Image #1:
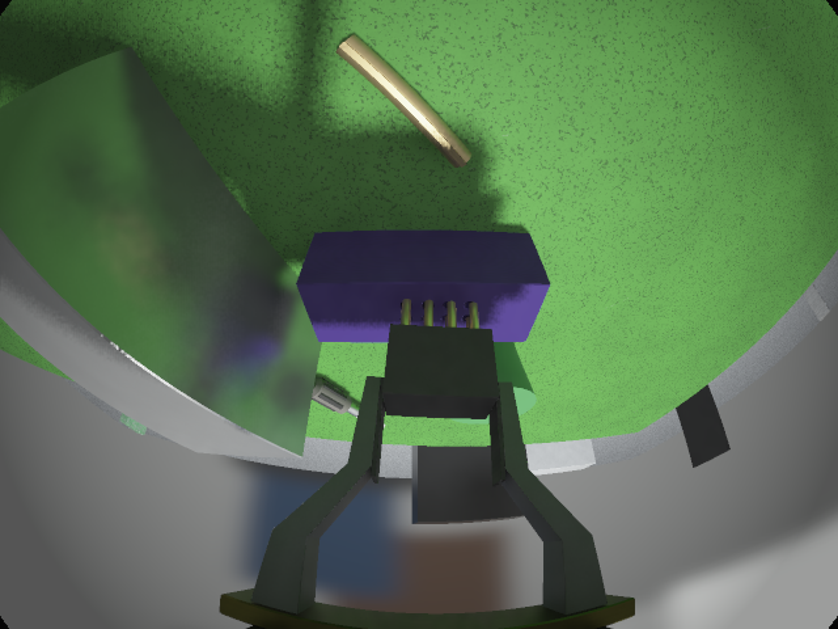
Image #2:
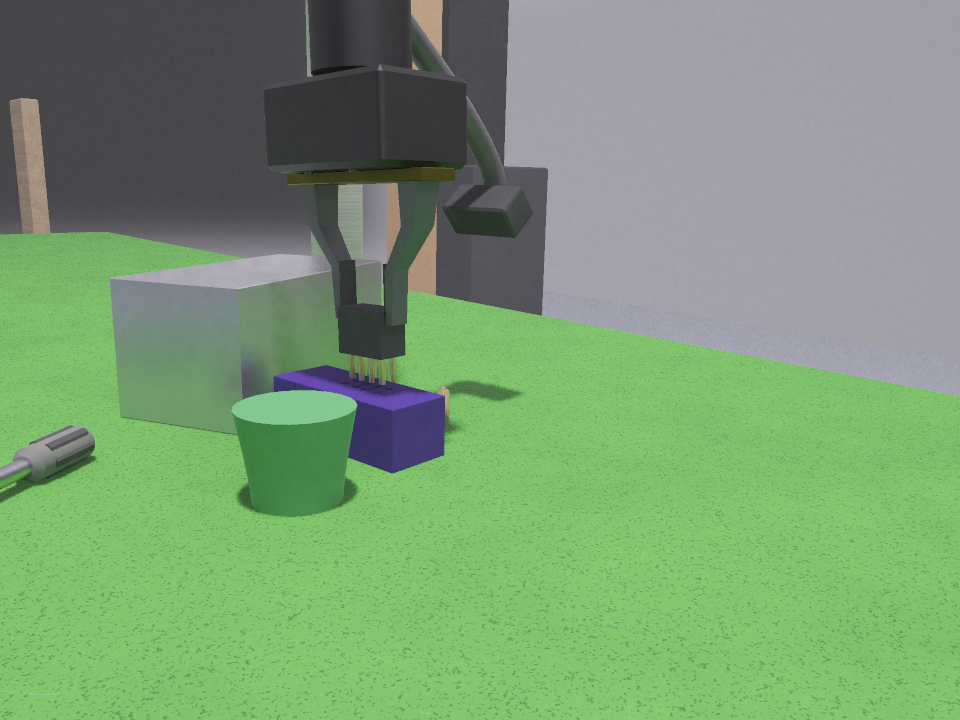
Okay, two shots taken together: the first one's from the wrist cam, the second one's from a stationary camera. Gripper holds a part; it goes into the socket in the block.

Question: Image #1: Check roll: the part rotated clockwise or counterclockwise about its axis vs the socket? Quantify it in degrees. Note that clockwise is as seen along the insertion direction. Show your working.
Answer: Across its leading end, its midline runs from [403, 308] to [474, 312]
Matched to the socket, that would run from [403, 309] to [474, 311]
So it's rolled about 2° clockwise
Answer: clockwise, 2°
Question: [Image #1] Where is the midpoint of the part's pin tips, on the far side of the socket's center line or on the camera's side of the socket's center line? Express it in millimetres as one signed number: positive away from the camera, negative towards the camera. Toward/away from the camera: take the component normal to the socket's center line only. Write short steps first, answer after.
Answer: Image #1: leading end at [439, 310], socket at [437, 312]
Image #2: leading end at [372, 379], socket at [366, 386]
Let g be the gap along the axis, d the offset away from image #1's camera, and s the offset to the right in image #1
s ≈ 0.7 mm
In image #1 it looks -0.7 mm out along the axis: 0.77 g + 0.64 d = -0.7
In image #2 it looks 3.2 mm out along the axis: 0.97 g - 0.19 d - 0.17 s = 3.2
Solving: g = 2.6 mm, d = -4.2 mm
Answer: -4.2
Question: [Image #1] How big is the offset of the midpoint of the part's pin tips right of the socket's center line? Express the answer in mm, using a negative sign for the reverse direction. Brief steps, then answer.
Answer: Leading end at [439, 310], socket at [437, 312]
Gap along the axis ≈ 2.6 mm
Pushed straight in, it lands at [439, 305]
Its miss has a component of 1.8 px right
Scale that way ≈ 2.64 px/mm
Offset = 1.8 / 2.64 = 0.7 mm
Answer: 0.7
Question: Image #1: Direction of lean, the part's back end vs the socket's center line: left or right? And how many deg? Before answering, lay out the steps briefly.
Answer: Leading end at [439, 310]
30 mm back along its center line: [439, 383]
If it were straight, that would be at [443, 383]
The difference has a component of 4.3 px left
At about 3.19 px/mm, that's 4.3 / 3.19 = 1.3 mm
Its back end leans asin(1.3 / 30) = 2° that way, so its leading end points right
Answer: left, 2°
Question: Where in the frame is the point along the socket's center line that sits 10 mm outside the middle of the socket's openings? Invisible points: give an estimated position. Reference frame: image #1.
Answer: [438, 333]
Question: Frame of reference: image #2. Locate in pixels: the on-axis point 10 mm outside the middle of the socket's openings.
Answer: [366, 367]
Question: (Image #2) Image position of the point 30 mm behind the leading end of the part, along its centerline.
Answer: [371, 323]
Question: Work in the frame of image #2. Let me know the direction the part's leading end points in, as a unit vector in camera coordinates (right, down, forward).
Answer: [0.01, 0.98, 0.19]
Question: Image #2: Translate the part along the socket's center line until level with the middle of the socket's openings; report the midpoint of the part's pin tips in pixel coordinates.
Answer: [372, 384]
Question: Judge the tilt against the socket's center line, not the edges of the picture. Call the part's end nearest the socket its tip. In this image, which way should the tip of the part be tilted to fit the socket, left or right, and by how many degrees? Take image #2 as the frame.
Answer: Left, 2 degrees
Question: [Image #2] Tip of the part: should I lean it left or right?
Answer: Left.
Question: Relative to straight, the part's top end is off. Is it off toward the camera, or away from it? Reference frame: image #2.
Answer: away
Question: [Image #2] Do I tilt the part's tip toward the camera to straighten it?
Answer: No.
